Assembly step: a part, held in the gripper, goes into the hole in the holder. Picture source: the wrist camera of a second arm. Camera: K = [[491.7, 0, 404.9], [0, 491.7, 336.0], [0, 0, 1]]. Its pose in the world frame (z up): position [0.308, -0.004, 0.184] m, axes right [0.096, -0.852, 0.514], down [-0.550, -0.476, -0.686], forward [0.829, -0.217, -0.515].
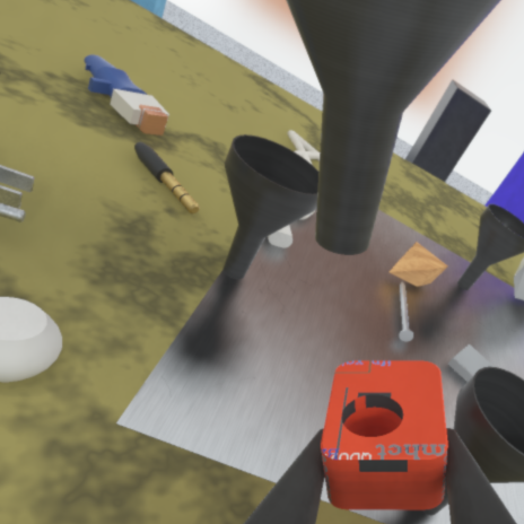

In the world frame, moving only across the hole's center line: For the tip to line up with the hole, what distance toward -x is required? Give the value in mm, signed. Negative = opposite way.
-11

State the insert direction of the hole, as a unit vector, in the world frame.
[0.00, -0.52, -0.86]

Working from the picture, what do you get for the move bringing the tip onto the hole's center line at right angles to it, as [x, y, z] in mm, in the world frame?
[11.2, -2.0, 1.2]

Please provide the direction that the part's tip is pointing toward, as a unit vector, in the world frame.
[0.09, -0.31, -0.95]

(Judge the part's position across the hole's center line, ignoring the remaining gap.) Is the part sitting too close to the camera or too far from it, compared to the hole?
Too close

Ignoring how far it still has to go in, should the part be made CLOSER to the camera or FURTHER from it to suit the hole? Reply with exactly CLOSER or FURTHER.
FURTHER

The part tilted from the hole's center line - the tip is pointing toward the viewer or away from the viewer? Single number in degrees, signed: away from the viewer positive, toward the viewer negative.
7.9

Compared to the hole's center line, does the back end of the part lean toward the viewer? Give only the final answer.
Yes

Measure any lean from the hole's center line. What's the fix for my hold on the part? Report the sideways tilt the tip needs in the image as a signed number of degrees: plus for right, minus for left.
11.7°

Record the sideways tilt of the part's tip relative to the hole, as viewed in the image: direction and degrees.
Left, 11.7°
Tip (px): (342, 240)
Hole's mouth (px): (372, 414)
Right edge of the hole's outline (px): (403, 412)
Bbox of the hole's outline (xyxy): [341, 394, 403, 436]
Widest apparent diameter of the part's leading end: 54 px
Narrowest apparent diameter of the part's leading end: 27 px
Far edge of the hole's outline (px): (371, 394)
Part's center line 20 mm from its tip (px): (357, 143)
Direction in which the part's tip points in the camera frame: [-0.22, 0.75, 0.63]
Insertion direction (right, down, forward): [0.00, 0.83, 0.55]
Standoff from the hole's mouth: 58 mm
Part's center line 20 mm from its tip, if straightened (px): (334, 136)
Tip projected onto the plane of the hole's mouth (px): (357, 442)
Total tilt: 14.1°
